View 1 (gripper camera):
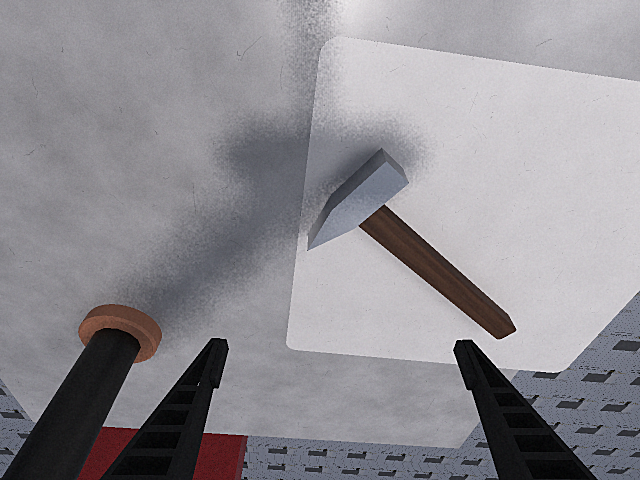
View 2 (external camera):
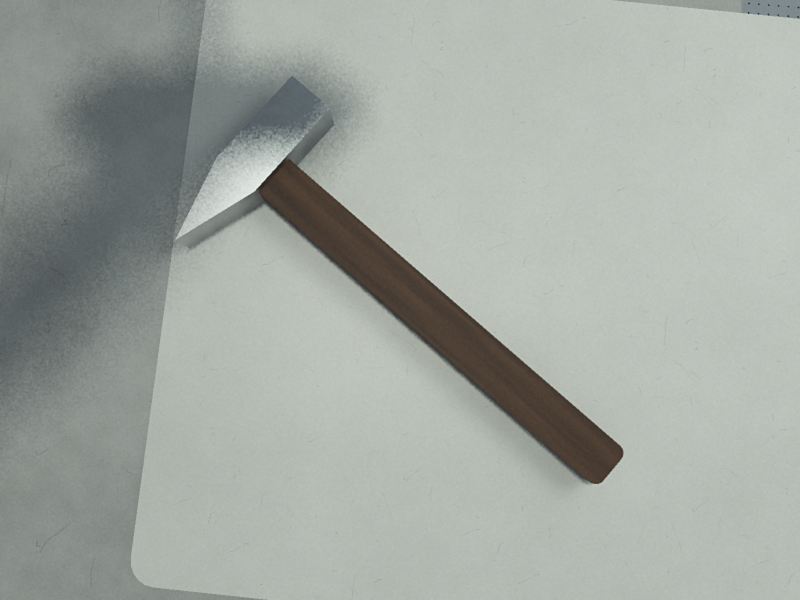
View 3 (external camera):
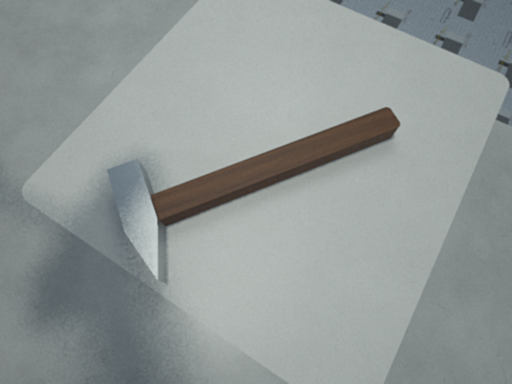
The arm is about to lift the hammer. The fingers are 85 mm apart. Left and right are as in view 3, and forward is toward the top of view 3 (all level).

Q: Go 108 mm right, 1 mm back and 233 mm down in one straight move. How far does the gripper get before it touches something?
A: About 191 mm
